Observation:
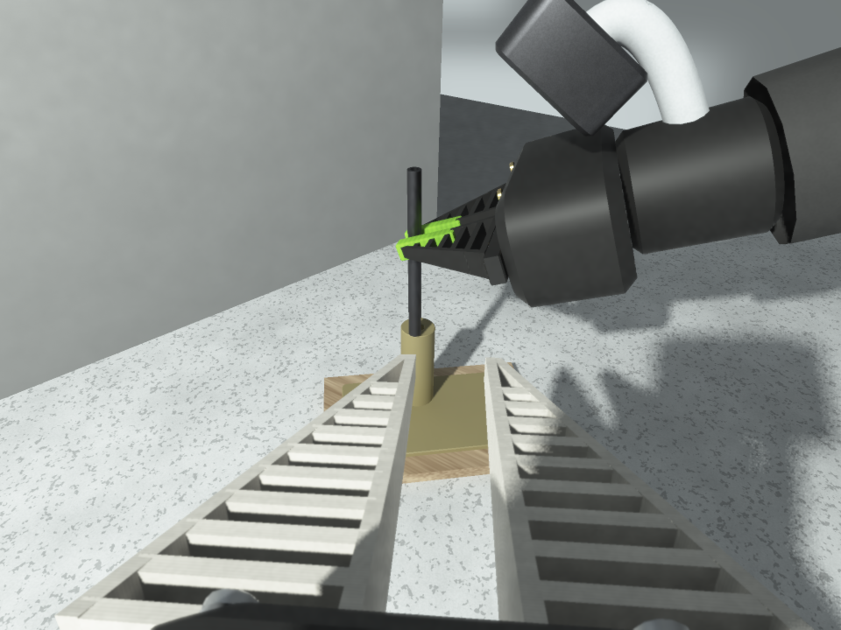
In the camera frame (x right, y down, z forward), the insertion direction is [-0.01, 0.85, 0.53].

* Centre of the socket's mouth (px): [417, 326]
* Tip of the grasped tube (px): [414, 333]
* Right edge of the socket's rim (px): [424, 326]
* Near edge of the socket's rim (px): [417, 330]
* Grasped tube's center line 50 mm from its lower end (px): [414, 240]
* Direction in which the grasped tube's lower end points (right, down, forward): [0.00, 0.83, 0.56]
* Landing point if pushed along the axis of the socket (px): [414, 334]
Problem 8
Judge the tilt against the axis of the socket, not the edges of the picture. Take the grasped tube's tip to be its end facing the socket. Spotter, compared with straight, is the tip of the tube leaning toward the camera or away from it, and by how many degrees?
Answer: Away from the camera, 2°
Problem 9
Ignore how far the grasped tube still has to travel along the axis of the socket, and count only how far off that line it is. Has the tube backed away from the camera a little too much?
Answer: No
